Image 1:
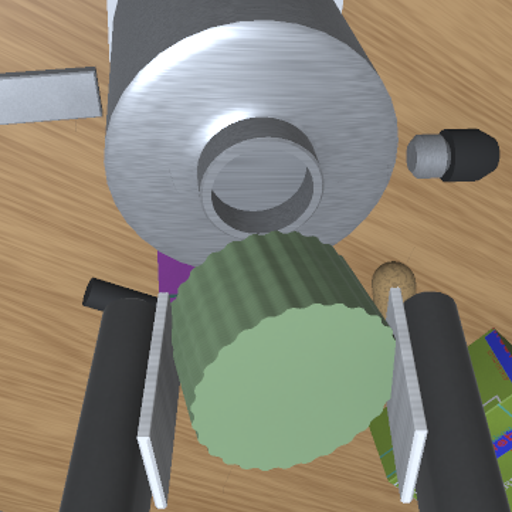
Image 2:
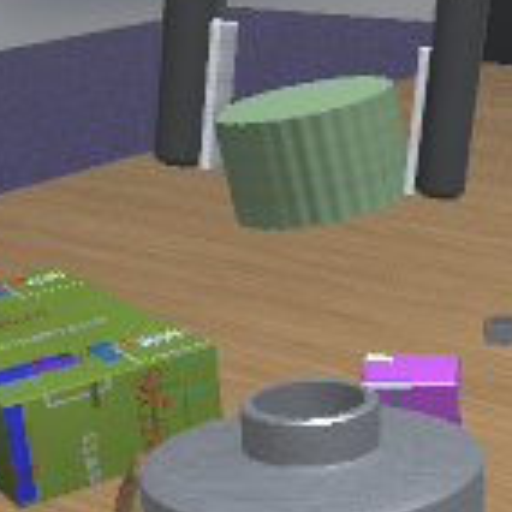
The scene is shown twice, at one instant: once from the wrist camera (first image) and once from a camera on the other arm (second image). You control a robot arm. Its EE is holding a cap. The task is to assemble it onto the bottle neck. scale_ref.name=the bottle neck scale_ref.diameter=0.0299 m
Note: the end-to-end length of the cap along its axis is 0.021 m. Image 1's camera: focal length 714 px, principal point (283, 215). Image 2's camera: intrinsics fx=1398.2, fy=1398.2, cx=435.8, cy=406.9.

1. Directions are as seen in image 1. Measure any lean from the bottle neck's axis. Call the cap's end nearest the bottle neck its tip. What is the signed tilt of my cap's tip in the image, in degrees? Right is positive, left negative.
-9°

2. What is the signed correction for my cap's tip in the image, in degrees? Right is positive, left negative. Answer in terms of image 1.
9°

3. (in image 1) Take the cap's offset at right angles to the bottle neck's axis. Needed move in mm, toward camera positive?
-4.3 mm

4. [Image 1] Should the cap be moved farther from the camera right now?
Yes

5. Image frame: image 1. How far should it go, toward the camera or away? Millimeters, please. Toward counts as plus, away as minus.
-4.3 mm

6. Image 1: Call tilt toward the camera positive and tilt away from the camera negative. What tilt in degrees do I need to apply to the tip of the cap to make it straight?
+3°

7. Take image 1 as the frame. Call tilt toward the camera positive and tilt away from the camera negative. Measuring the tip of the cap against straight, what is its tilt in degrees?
-3°

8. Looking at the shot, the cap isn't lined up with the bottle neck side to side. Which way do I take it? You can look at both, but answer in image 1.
Right

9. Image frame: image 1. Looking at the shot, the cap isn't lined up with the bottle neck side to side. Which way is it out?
Left
